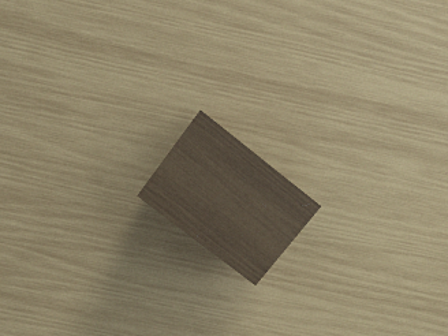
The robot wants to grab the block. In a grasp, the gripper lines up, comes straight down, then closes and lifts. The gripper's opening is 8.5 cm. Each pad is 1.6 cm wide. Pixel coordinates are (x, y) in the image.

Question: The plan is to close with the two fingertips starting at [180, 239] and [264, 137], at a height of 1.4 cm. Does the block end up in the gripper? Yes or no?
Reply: Yes
